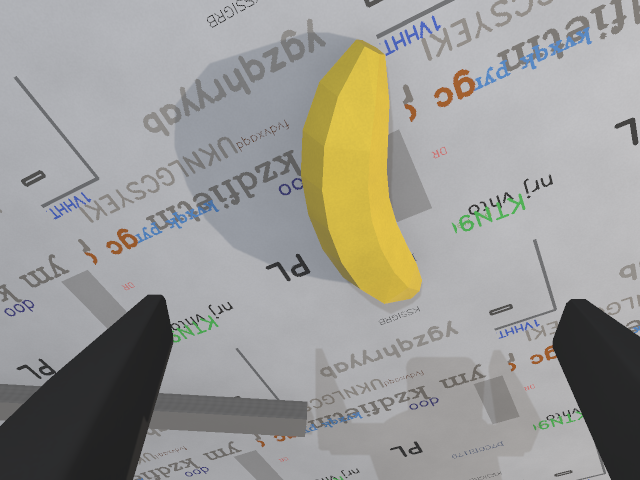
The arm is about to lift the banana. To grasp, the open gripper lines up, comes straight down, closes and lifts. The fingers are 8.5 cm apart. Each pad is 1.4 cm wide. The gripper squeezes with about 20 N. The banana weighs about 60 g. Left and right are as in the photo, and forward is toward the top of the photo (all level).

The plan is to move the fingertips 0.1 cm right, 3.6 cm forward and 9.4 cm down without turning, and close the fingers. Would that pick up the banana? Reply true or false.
false
